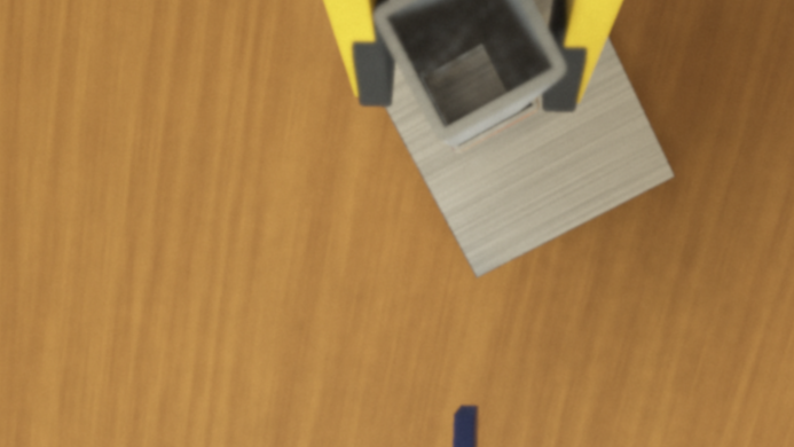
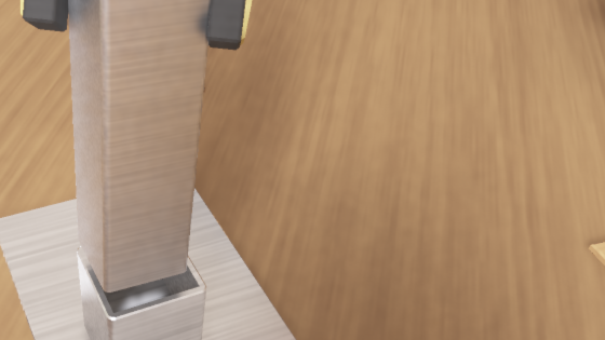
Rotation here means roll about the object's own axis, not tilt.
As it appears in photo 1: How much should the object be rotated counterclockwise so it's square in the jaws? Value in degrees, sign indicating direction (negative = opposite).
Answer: -30
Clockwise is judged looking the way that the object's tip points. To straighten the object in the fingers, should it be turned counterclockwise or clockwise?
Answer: clockwise
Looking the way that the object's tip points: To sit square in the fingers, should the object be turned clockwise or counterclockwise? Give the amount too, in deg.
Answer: clockwise, 30°
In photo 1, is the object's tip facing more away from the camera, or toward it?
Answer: away
